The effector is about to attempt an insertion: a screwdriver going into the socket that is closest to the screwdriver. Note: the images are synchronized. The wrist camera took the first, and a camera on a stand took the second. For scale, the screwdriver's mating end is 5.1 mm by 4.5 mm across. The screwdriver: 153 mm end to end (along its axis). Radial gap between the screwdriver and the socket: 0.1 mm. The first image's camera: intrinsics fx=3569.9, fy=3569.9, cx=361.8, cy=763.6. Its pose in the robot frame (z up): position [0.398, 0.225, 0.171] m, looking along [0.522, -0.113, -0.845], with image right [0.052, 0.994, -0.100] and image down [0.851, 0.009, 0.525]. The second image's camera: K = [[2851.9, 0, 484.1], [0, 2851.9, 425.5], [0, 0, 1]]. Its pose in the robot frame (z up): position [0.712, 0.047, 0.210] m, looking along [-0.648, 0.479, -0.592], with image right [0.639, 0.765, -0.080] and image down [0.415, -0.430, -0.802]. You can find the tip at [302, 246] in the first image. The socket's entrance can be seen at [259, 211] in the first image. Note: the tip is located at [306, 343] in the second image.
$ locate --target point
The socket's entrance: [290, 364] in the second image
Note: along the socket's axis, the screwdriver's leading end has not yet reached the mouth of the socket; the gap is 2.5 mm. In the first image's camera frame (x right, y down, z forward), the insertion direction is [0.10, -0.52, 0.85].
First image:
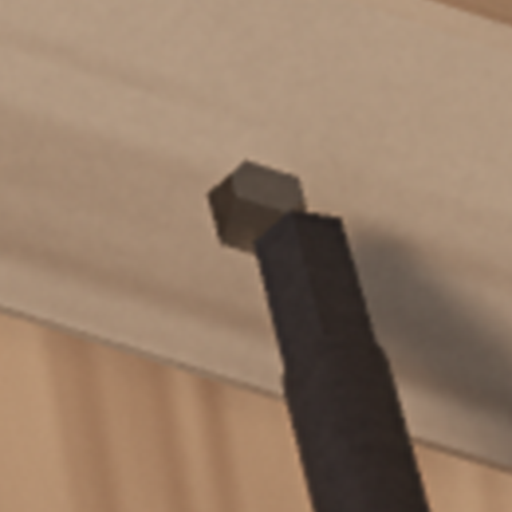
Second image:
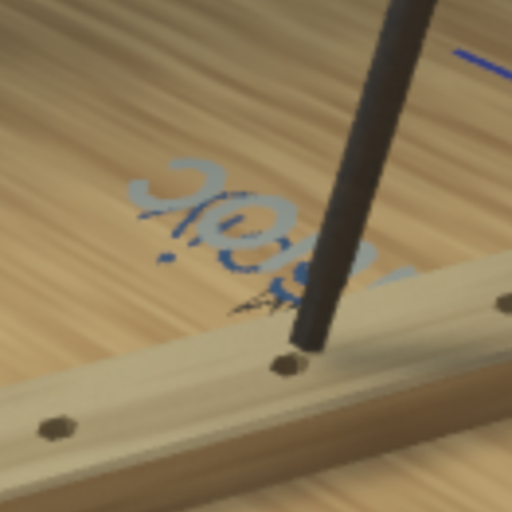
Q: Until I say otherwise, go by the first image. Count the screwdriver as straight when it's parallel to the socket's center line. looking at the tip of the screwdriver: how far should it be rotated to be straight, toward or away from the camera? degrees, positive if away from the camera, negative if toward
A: +9.3°

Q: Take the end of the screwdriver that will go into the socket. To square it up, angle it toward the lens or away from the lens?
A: Away from the lens

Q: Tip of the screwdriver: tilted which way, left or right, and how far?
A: 18.7° to the left

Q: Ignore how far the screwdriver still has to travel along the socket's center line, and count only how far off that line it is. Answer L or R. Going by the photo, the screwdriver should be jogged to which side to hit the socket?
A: L

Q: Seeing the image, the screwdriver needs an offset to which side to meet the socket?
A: The left
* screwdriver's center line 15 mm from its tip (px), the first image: [354, 445]
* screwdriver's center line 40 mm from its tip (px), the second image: [390, 73]
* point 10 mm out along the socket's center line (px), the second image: [280, 297]
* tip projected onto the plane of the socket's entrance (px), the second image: [309, 359]
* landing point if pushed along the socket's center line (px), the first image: [307, 226]
